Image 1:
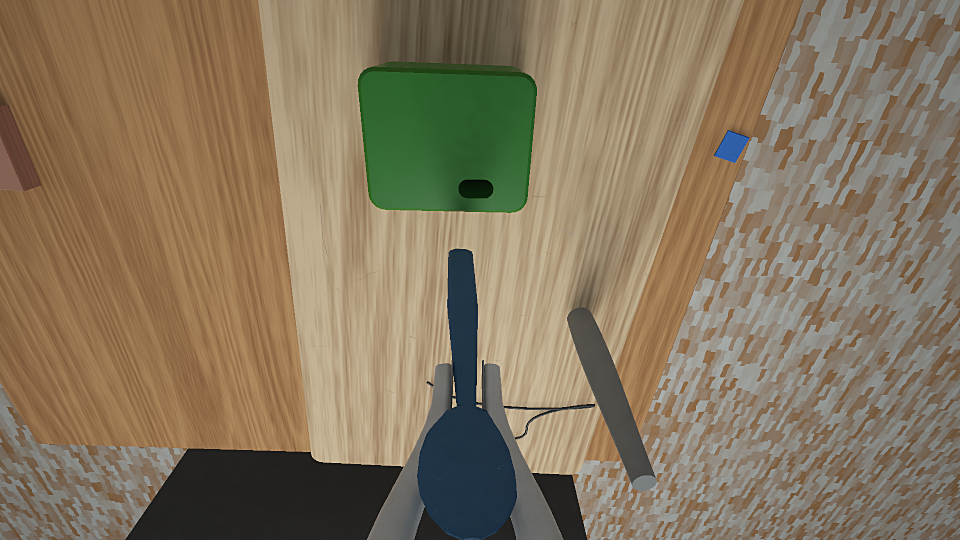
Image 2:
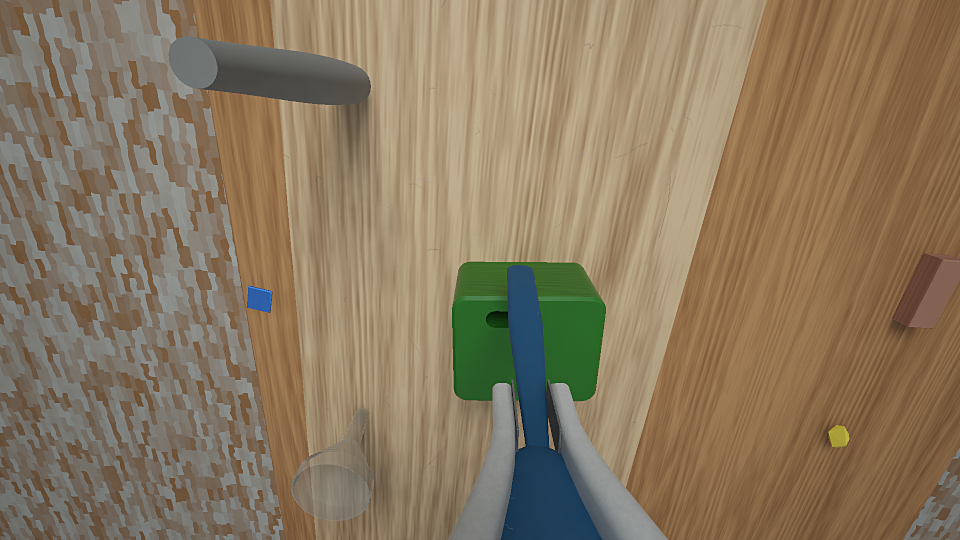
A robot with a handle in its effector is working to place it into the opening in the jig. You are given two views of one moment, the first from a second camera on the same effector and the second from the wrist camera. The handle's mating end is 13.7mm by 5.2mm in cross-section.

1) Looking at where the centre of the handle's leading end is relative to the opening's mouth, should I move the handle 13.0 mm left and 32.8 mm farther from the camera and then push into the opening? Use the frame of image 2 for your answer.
Not yet. Tilt the handle's tail end 2 degrees right, pivoting on its leading end. Roll it 2 degrees counterclockwise, as seen from its tail end. Then make that move, and slide it straight in.

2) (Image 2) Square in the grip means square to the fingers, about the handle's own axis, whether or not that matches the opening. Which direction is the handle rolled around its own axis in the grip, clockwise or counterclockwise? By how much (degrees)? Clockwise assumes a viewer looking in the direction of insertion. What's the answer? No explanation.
Clockwise, 2 degrees

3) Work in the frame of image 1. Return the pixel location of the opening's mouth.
[475, 189]

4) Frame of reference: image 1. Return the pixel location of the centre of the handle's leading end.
[460, 251]

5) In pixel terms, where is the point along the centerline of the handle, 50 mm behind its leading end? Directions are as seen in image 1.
[462, 295]

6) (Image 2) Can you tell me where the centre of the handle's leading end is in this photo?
[519, 267]

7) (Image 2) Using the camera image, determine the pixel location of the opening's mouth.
[502, 319]

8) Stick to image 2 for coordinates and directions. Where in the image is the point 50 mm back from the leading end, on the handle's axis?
[524, 315]

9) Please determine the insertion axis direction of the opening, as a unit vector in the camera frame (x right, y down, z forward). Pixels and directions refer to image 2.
[0.00, -0.37, 0.93]

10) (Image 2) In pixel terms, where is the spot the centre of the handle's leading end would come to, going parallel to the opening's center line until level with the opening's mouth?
[518, 263]

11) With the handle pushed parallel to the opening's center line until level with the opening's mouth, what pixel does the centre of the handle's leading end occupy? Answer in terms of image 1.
[460, 246]

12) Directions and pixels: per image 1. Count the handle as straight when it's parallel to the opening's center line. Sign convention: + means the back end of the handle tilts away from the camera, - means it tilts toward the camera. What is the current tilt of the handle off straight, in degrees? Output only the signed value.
-2
